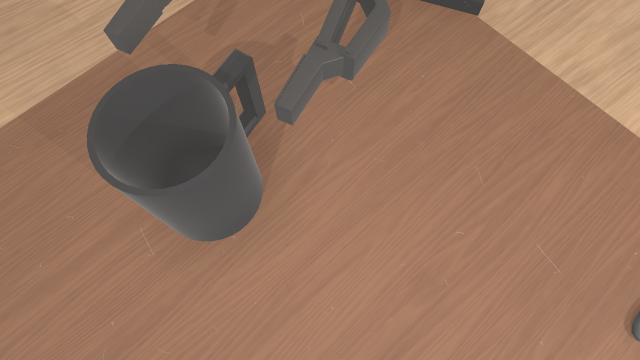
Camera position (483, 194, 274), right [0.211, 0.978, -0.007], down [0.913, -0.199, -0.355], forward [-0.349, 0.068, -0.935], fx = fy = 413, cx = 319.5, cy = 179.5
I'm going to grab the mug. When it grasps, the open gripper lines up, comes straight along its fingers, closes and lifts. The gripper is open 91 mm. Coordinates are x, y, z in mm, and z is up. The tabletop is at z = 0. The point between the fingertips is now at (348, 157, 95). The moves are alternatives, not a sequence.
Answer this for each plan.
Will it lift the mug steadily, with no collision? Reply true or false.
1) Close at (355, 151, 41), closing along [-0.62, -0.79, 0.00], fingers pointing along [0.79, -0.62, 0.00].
true
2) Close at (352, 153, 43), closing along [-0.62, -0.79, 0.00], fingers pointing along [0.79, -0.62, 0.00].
true
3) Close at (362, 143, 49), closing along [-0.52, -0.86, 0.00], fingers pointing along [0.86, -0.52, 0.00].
true
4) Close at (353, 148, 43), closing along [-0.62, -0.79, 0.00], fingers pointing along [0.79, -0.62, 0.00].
true
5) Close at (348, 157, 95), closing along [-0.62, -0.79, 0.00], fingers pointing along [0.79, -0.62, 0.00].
false
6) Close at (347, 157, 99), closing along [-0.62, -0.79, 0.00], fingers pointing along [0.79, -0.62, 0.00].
false
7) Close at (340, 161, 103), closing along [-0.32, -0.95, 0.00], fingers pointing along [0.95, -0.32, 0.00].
false
